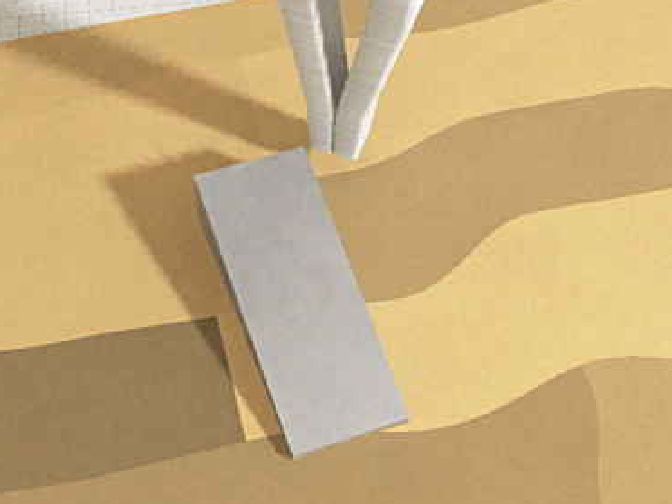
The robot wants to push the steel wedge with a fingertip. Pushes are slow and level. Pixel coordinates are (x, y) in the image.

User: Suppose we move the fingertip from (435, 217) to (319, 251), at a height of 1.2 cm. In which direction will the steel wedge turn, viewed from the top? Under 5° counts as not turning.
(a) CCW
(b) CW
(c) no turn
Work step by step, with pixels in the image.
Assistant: In the image, it goes mostly left.
The center of mass is at (285, 270). Projected to the push's height, it's at (285, 263).
The push's line passes through the center of mass.
Pushing left, through the center of mass, slides it with almost no turn.
Answer: c
